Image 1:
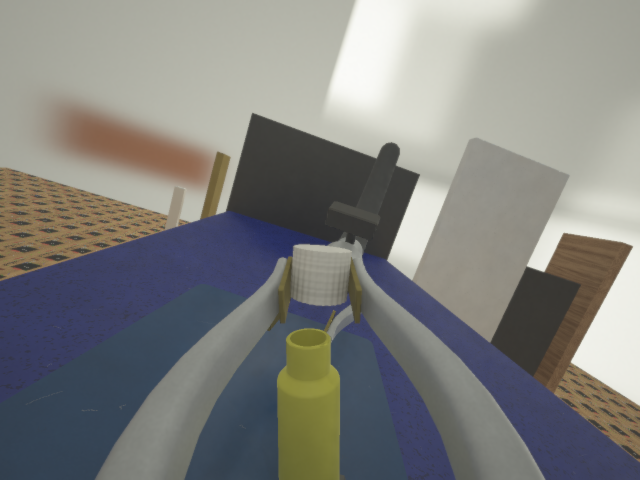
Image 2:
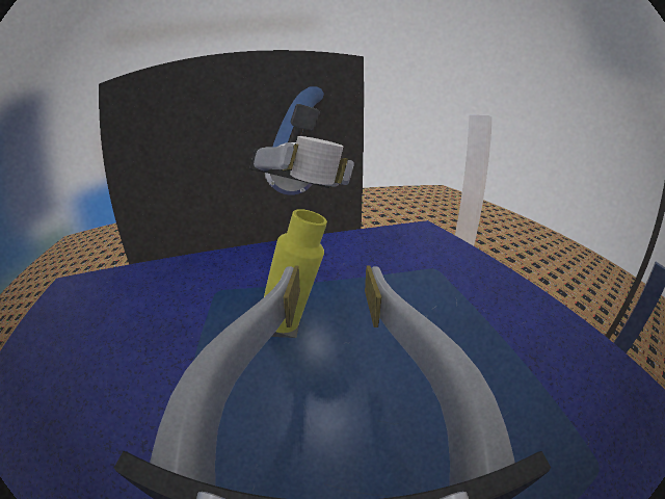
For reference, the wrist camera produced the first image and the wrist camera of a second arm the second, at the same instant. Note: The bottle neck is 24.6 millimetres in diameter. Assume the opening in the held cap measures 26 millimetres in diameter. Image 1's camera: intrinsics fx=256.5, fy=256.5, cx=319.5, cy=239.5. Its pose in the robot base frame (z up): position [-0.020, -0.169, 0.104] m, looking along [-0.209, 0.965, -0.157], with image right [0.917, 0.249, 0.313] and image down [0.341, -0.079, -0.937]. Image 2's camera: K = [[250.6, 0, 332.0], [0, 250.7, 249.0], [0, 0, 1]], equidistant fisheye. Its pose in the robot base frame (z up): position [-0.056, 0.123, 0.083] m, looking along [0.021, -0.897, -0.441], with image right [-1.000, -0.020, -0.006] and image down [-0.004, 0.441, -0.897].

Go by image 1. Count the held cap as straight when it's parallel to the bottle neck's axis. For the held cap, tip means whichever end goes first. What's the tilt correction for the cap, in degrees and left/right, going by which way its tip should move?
5.4° right
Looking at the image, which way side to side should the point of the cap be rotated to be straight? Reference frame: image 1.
Right
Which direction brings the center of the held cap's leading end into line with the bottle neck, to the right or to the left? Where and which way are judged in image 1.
left
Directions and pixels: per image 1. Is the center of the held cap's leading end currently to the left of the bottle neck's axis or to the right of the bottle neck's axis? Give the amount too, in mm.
right, 5 mm
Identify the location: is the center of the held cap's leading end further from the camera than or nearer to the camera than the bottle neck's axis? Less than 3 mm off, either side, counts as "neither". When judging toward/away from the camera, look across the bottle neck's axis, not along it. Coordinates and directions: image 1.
nearer
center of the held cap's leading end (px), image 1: [318, 296]
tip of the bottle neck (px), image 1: [308, 337]
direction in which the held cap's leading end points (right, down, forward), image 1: [-0.09, 0.99, 0.08]
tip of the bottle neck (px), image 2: [310, 216]
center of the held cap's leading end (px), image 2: [312, 177]
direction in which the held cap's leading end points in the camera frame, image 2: [-0.23, 0.86, 0.46]
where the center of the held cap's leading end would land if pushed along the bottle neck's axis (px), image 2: [301, 211]
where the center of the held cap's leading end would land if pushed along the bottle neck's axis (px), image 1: [318, 342]
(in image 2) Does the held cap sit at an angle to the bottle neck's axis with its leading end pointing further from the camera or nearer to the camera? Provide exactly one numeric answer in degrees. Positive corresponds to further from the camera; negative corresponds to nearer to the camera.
1.5
